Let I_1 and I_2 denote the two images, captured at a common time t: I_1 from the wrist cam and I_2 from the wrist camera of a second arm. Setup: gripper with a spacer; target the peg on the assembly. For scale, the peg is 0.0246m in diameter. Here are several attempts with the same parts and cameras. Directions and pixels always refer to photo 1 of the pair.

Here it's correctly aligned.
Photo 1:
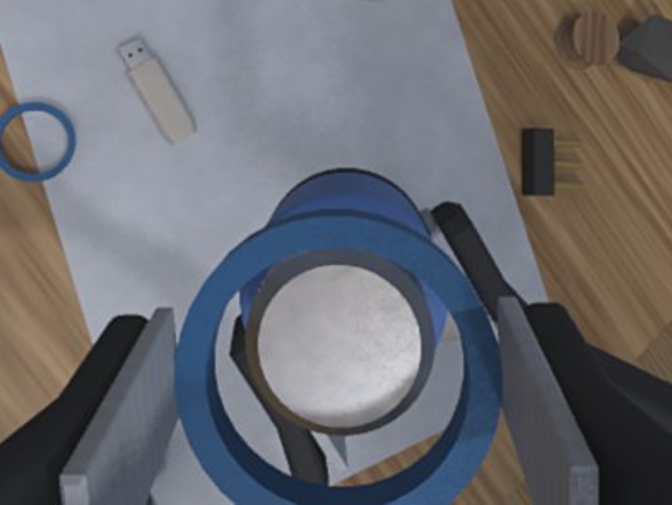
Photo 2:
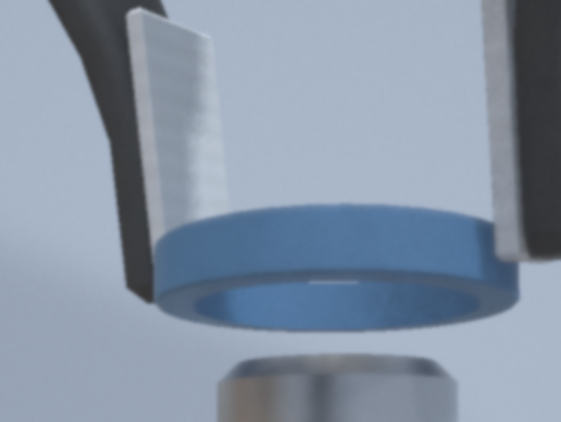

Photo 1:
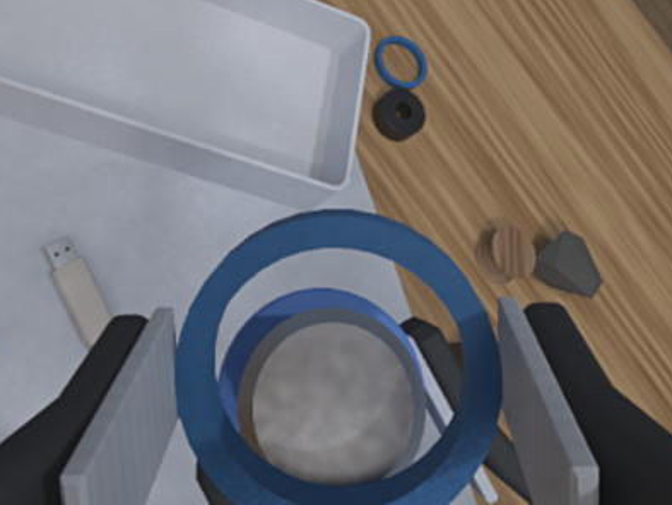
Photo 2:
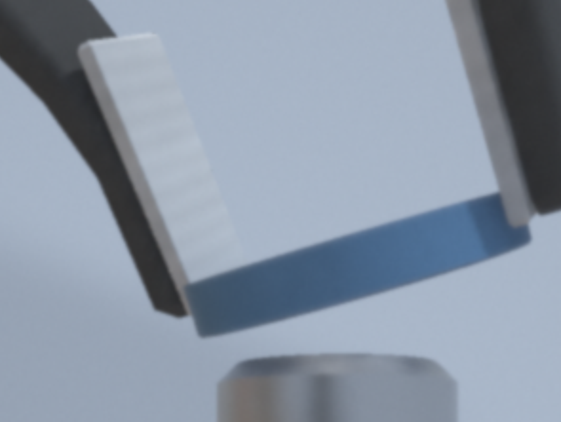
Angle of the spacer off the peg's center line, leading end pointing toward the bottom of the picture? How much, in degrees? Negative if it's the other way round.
-18

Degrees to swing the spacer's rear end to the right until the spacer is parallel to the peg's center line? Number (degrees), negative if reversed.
7

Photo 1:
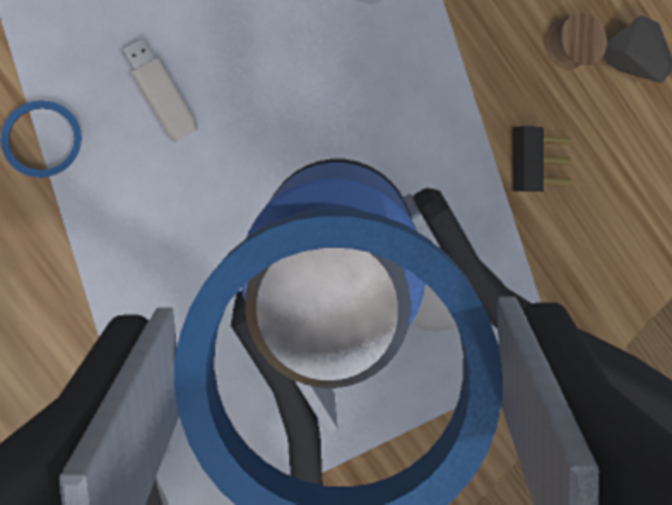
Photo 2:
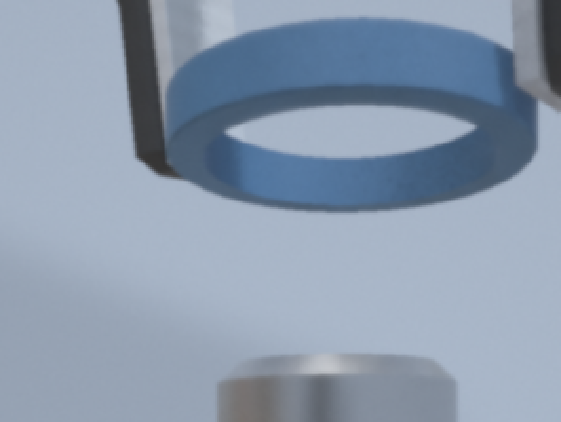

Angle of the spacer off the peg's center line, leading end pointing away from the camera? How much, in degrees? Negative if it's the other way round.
0

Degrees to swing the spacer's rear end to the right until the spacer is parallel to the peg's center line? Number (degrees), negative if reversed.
0
